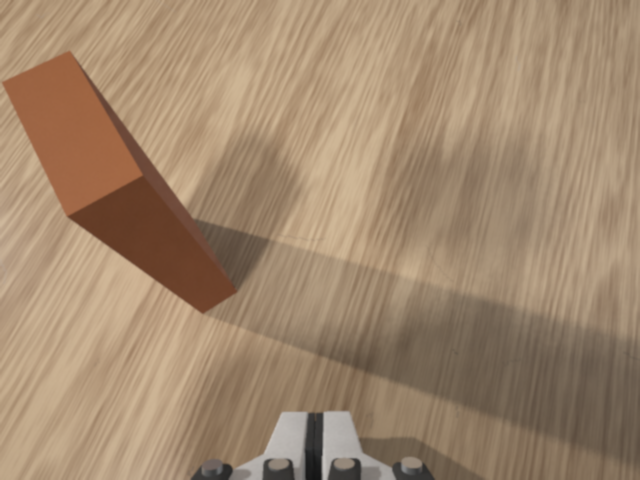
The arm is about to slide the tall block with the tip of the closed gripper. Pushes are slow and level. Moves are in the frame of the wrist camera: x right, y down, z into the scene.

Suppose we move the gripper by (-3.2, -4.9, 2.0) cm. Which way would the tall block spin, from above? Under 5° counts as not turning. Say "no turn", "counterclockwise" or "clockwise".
counterclockwise

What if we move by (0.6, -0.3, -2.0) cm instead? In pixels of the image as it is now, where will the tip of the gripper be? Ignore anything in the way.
(339, 472)

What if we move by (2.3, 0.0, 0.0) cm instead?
(392, 447)
